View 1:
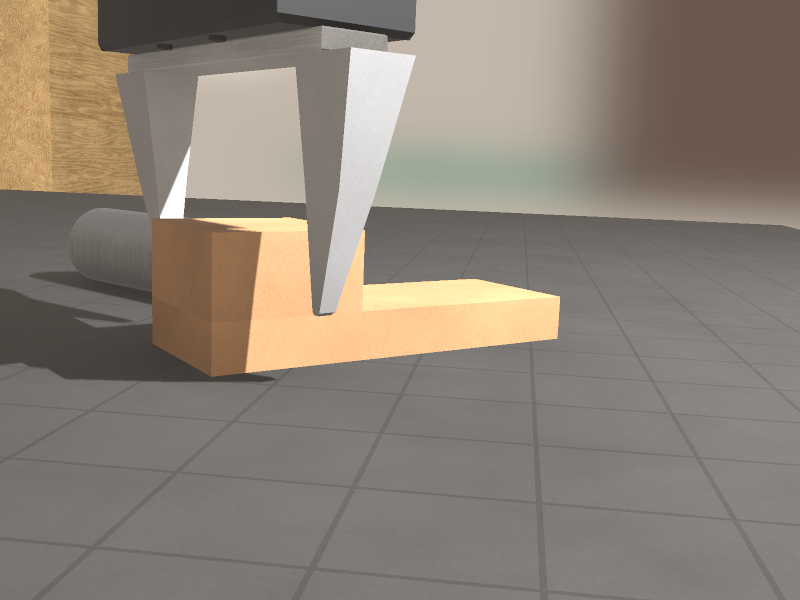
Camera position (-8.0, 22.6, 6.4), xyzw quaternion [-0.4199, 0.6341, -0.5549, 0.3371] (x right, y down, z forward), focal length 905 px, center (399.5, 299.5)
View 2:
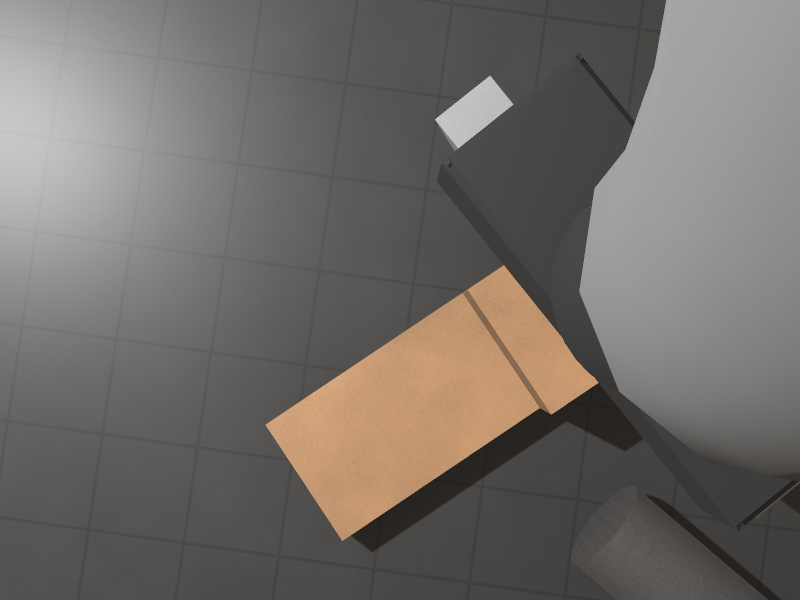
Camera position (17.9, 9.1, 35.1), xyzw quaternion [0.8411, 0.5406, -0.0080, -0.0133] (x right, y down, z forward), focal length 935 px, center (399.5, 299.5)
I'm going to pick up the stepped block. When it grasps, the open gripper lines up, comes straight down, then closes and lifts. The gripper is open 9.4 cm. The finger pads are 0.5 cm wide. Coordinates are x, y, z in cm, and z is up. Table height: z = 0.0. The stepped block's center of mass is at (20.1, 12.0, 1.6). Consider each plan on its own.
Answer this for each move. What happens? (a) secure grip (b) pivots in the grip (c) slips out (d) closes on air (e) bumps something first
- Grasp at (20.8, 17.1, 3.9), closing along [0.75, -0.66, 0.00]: c
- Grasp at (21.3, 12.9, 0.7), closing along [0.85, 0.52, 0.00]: a
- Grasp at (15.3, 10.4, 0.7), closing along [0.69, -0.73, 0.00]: e
